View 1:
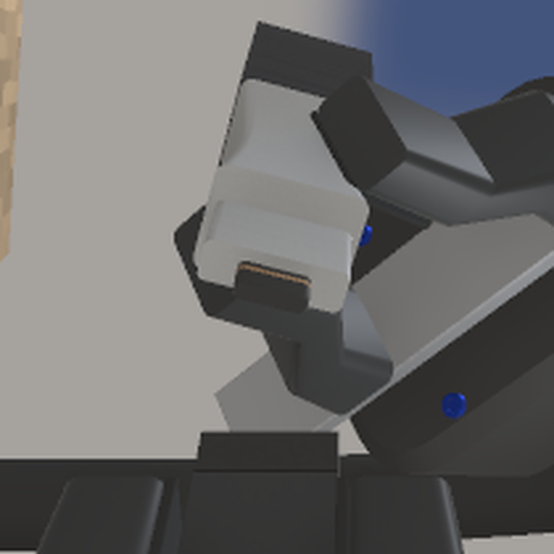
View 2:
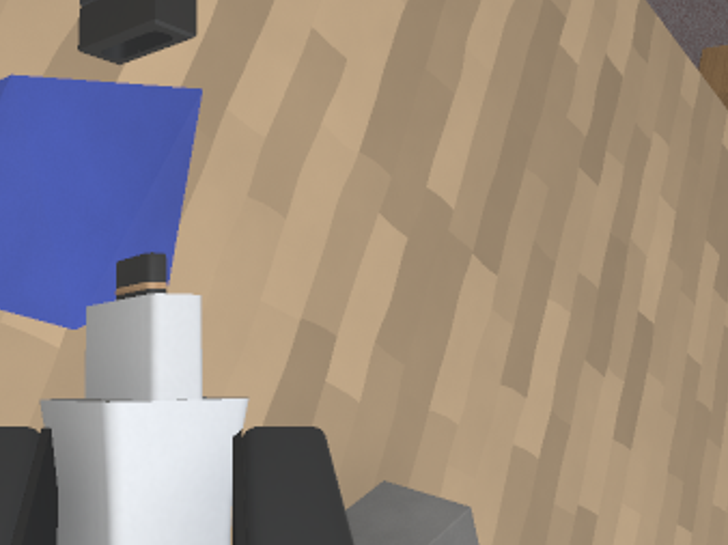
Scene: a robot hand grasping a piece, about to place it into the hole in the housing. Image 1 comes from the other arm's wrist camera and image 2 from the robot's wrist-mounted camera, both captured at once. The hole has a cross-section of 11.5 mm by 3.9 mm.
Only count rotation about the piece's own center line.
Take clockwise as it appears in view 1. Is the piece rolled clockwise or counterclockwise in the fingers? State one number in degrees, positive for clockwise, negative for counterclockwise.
-31
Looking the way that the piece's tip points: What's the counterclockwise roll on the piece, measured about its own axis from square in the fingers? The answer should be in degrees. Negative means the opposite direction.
-31
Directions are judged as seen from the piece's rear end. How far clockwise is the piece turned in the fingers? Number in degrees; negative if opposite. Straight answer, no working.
31
